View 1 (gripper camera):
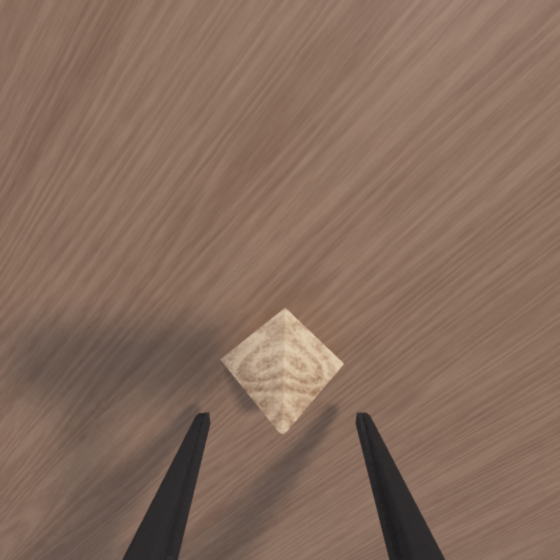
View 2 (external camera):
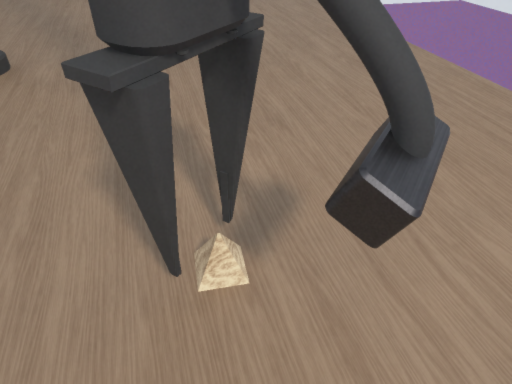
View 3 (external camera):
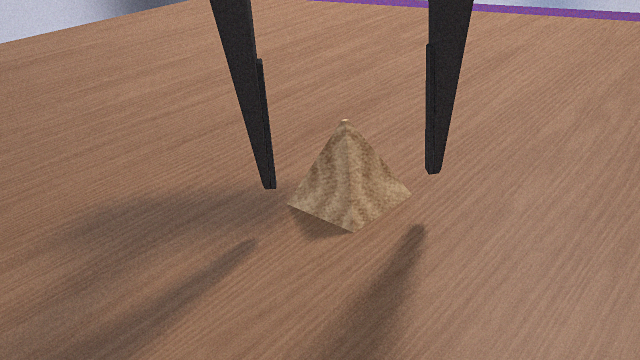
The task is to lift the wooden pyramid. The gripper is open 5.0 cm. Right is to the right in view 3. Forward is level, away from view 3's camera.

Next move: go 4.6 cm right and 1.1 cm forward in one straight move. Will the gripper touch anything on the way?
Yes
